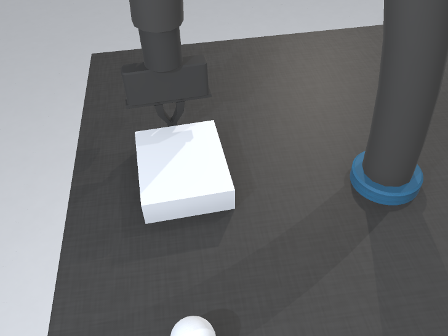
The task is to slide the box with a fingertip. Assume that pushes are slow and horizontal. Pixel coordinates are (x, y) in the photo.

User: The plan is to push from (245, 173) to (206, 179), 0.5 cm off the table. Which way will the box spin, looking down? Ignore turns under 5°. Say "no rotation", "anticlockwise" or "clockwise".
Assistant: clockwise
